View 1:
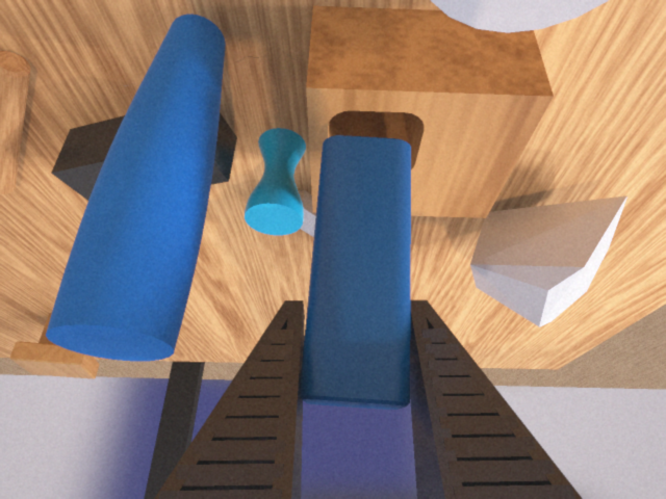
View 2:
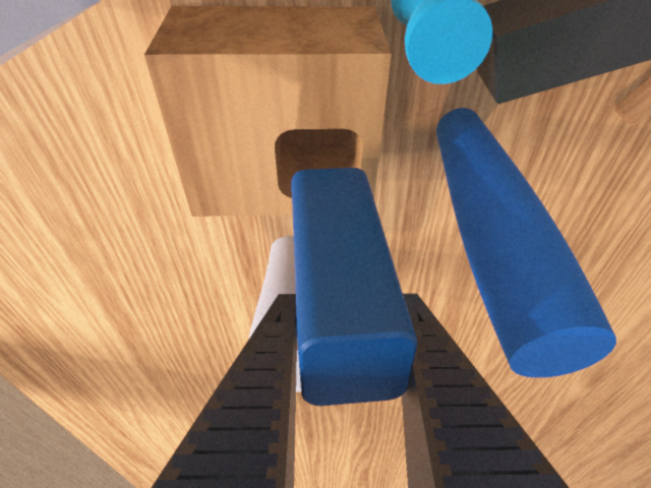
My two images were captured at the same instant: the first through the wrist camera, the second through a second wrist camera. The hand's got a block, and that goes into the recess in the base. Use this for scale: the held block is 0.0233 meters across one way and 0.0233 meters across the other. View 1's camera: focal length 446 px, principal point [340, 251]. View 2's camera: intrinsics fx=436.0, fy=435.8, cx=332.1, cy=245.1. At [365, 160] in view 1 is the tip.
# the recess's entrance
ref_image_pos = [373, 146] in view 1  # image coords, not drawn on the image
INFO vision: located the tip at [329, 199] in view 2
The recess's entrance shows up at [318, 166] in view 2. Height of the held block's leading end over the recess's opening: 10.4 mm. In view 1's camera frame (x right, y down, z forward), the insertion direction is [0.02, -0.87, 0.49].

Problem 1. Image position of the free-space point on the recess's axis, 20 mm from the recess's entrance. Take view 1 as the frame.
[374, 200]
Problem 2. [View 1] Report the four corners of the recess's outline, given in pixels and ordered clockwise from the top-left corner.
[327, 109], [428, 113], [411, 177], [327, 174]
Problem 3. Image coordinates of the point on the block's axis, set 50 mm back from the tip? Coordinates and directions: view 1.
[356, 340]
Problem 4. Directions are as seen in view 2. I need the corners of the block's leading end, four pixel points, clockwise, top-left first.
[293, 171], [365, 167], [361, 225], [296, 229]
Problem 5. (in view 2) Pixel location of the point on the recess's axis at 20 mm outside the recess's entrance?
[321, 207]
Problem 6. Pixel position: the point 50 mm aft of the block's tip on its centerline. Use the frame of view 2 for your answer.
[348, 320]
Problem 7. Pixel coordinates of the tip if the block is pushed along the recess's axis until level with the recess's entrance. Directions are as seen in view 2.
[327, 179]
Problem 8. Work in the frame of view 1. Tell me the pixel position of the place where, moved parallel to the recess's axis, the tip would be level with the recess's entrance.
[364, 133]
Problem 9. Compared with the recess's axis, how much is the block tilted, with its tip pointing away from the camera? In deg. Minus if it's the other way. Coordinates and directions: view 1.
-7
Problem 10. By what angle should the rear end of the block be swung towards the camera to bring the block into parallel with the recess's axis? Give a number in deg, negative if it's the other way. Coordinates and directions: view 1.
+7
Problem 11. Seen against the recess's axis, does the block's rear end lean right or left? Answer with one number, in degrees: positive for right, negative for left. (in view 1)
-3
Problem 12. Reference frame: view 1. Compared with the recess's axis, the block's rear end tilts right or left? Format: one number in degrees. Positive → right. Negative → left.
-3
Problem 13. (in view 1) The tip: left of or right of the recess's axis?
left
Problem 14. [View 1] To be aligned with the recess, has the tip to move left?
no
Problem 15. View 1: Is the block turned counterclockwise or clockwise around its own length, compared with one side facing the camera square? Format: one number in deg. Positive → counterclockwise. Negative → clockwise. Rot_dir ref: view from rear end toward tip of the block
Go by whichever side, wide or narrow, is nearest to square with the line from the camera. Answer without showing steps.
-2
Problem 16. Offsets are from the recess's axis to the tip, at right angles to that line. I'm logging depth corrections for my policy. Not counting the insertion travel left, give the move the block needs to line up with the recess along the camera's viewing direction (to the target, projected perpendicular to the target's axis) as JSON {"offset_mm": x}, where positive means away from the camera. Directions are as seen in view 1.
{"offset_mm": 5.7}
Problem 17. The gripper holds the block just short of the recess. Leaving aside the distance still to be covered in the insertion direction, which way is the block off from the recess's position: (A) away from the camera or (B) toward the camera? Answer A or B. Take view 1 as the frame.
B
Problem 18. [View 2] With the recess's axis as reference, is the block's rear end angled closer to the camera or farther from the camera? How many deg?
closer, 8 degrees
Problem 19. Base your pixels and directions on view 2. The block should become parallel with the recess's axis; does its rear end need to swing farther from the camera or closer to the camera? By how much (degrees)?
farther, 8 degrees
